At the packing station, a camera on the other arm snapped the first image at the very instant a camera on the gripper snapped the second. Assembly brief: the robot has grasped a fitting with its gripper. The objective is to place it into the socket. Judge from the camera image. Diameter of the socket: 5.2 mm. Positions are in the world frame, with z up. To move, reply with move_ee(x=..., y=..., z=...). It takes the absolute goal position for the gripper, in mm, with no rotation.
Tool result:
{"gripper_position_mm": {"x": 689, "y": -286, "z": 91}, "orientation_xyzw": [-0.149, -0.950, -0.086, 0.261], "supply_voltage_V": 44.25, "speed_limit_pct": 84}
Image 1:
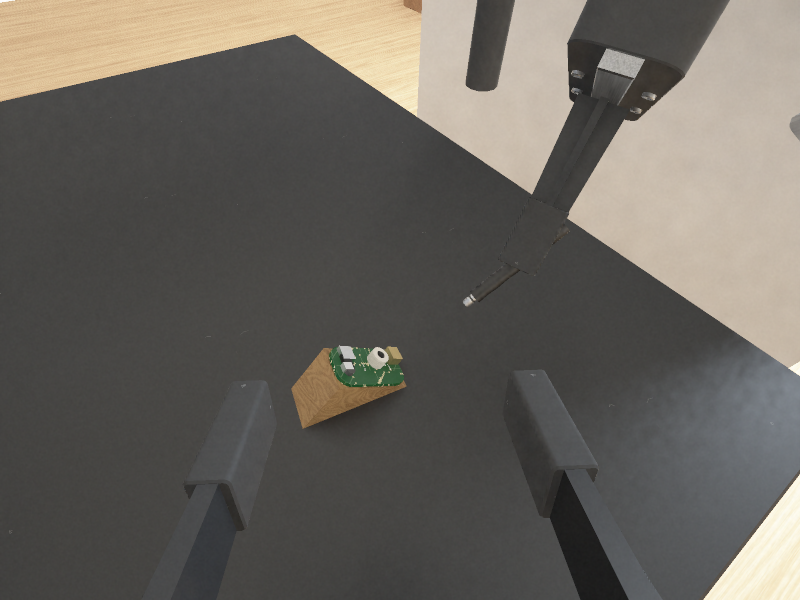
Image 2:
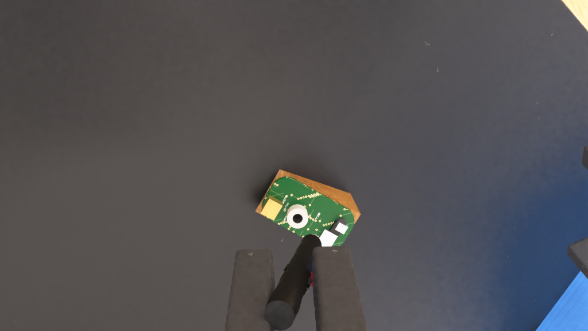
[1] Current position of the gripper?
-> {"x": 689, "y": -286, "z": 91}
